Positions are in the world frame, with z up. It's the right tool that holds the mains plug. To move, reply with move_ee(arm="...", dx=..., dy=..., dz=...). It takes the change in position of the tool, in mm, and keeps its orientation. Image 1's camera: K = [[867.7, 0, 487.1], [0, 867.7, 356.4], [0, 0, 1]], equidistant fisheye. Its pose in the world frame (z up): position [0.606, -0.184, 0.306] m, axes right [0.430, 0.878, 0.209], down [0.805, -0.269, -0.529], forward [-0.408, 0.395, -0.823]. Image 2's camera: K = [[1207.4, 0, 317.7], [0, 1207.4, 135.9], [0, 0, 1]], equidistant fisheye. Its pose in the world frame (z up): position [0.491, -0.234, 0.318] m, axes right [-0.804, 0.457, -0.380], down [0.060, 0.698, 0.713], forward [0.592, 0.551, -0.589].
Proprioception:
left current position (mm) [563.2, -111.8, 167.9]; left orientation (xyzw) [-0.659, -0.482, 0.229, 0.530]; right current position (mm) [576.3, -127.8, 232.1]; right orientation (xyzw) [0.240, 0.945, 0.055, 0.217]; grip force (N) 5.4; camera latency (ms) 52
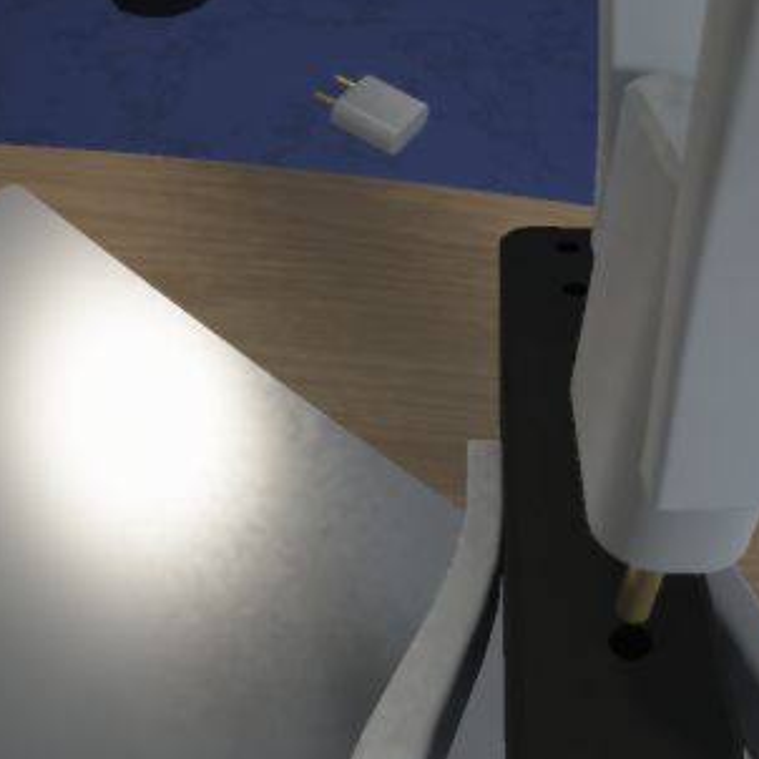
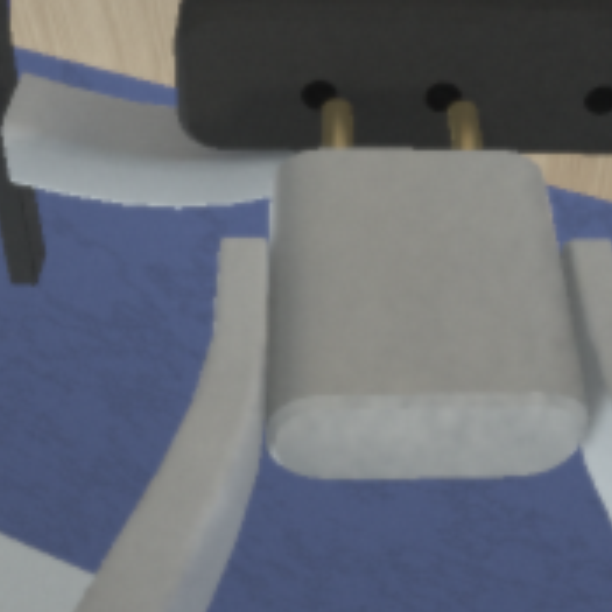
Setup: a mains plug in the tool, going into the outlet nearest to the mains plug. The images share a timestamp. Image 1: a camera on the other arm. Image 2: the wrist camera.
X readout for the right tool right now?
576.3
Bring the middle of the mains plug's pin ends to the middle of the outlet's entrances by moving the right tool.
move_ee(arm="right", dx=3.3, dy=-1.4, dz=-1.6)
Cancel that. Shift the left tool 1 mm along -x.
move_ee(arm="left", dx=-1.0, dy=0.0, dz=0.0)
